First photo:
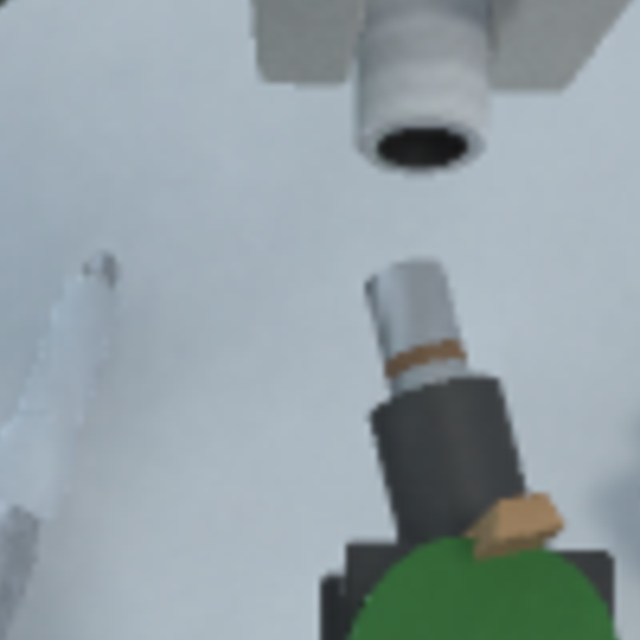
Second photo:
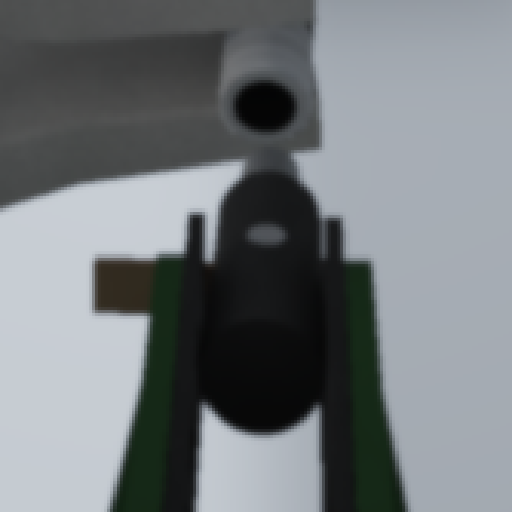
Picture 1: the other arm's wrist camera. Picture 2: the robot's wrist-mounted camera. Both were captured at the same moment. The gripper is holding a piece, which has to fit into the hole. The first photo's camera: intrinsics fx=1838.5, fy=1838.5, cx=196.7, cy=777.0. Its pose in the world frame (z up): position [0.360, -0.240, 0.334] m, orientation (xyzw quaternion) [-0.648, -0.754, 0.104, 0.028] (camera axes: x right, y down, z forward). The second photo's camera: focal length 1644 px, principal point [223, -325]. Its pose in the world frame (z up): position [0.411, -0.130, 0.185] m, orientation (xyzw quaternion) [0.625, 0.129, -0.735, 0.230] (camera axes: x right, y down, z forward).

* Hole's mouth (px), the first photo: [422, 148]
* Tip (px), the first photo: [403, 274]
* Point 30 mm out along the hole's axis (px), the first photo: [417, 568]
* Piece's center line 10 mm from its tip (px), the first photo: [436, 411]
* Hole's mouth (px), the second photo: [265, 106]
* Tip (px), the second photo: [271, 174]
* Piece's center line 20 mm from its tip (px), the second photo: [265, 280]
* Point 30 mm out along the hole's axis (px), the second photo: [252, 331]
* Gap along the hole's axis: 9 mm
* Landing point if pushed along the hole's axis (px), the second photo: [273, 115]
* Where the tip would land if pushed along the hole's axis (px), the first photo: [405, 152]
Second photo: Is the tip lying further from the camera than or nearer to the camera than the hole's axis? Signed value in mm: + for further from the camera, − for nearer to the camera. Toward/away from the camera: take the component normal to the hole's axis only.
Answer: 1
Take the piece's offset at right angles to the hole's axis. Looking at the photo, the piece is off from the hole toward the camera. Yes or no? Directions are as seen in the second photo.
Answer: No
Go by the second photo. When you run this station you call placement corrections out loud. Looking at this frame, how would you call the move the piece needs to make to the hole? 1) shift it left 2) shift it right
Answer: 1
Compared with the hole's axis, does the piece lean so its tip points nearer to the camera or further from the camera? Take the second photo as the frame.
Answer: Further
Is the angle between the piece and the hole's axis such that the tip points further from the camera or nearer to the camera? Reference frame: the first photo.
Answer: Nearer
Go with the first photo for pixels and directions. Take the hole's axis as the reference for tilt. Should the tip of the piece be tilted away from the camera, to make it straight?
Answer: Yes
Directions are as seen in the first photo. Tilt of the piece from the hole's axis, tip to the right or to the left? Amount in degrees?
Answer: 14.0 degrees left
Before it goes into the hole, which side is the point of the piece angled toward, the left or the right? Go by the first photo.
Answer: It's angled toward the left.
